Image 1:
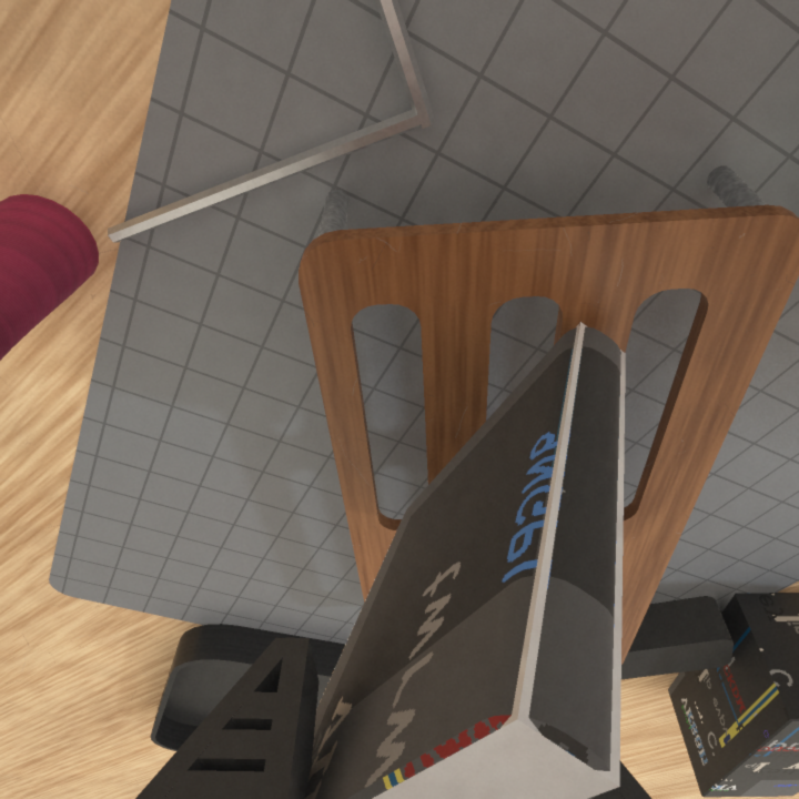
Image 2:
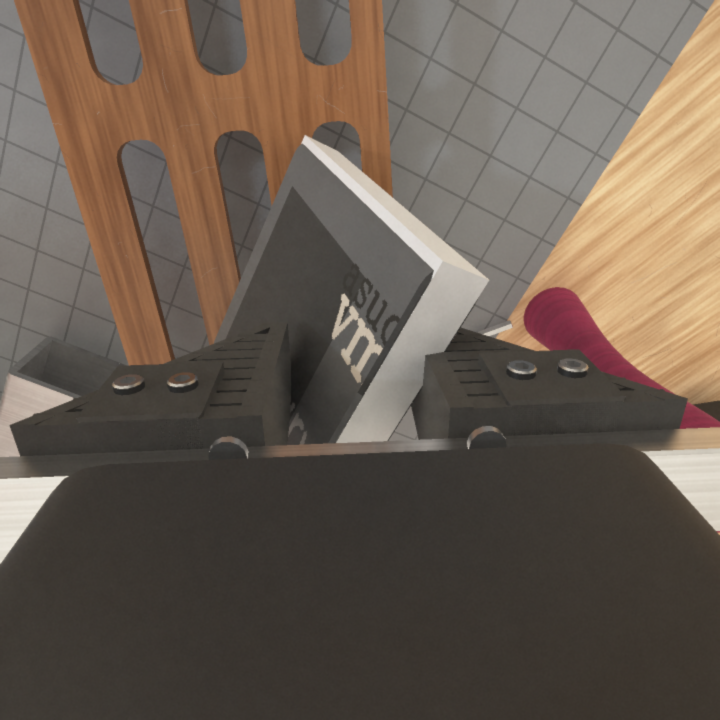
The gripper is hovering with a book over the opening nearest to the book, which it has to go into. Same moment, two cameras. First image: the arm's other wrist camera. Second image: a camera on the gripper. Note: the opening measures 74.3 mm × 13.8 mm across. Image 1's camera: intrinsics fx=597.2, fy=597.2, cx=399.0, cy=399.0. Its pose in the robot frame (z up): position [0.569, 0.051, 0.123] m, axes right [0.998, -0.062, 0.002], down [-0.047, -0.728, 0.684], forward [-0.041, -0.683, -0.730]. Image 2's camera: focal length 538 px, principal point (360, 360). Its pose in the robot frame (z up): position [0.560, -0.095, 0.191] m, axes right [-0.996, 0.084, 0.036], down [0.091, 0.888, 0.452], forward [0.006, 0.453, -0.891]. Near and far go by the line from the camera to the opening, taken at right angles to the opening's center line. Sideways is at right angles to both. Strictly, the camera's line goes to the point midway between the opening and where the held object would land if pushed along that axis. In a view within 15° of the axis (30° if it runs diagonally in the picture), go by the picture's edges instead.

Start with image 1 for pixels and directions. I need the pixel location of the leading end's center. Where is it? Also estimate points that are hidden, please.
(497, 448)
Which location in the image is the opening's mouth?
(515, 433)
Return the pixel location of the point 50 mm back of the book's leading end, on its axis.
(442, 629)
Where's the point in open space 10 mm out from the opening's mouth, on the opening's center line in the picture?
(522, 466)
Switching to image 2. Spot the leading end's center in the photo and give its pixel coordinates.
(270, 259)
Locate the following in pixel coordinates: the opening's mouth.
(257, 260)
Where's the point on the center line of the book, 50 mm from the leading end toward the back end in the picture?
(318, 350)
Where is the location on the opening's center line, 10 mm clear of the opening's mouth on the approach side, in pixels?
(253, 270)
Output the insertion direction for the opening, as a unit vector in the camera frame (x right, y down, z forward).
[-0.04, -0.45, 0.89]
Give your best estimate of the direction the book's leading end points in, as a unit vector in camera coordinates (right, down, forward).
[-0.35, -0.56, 0.75]
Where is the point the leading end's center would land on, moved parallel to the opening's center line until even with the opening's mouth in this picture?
(271, 256)
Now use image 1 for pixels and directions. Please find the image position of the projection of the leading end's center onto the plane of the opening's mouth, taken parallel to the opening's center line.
(495, 436)
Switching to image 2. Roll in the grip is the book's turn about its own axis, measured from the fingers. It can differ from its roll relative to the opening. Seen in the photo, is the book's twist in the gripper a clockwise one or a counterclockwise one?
It's a clockwise twist.
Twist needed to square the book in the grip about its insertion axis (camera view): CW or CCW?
CCW
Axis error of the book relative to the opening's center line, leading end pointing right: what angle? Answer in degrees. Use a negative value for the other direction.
-20.6
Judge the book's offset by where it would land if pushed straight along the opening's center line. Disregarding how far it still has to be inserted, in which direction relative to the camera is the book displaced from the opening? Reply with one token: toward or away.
toward
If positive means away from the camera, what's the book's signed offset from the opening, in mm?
-3 mm
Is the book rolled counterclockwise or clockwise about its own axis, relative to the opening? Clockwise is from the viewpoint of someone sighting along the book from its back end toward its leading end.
clockwise
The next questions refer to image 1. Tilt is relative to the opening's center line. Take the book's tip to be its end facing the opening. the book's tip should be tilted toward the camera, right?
yes
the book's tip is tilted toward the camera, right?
no
